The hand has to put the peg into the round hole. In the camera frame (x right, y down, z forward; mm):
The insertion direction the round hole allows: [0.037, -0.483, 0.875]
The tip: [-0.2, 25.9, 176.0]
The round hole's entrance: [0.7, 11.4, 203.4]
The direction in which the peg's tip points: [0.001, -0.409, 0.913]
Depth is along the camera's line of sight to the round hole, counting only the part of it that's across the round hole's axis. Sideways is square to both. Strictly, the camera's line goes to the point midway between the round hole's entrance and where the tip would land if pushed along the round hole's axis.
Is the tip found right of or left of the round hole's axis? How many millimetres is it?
0 mm

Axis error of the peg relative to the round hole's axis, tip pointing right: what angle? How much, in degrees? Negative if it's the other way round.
-2

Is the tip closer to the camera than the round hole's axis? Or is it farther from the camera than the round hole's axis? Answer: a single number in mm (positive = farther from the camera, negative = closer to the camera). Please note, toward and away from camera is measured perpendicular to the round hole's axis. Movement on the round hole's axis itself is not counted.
-1

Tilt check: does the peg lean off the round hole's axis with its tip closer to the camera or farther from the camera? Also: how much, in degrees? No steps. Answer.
farther, 5°
